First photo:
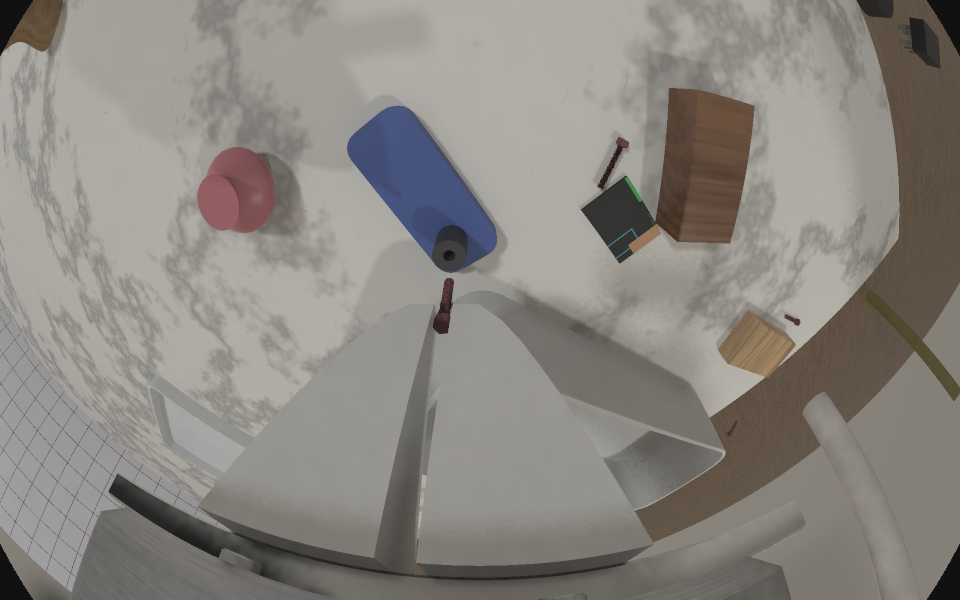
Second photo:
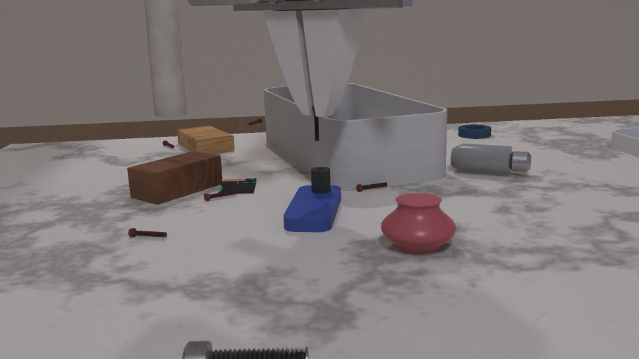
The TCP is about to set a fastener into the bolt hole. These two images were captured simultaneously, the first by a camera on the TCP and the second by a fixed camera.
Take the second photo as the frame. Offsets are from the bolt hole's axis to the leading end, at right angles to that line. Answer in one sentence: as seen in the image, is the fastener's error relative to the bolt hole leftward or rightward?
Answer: Its error is leftward.
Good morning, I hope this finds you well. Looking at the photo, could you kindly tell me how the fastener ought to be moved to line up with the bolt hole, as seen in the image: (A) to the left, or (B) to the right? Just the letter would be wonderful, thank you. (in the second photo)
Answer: B
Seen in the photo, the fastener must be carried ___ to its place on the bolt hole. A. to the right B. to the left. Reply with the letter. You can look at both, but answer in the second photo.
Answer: A
